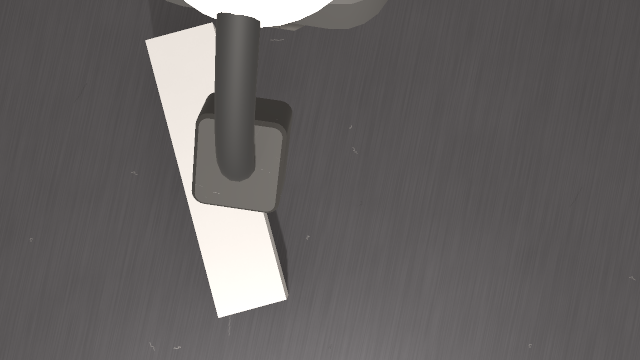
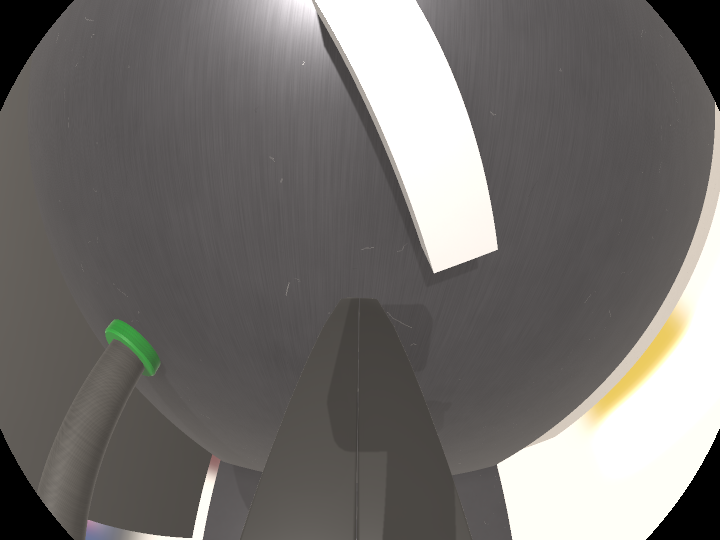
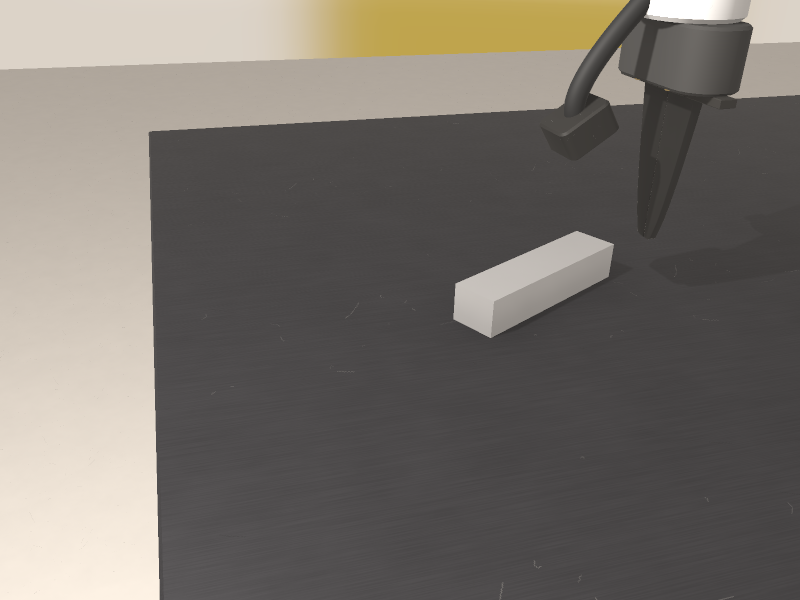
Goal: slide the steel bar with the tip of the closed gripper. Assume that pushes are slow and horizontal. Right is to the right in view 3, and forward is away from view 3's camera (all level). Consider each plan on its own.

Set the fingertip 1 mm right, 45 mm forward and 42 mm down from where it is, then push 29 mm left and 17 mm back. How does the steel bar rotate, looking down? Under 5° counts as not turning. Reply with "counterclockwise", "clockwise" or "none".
none

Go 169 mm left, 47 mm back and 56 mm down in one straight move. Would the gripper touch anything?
Yes.

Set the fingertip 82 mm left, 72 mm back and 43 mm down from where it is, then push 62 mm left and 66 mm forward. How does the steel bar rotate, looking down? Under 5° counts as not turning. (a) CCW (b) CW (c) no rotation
b
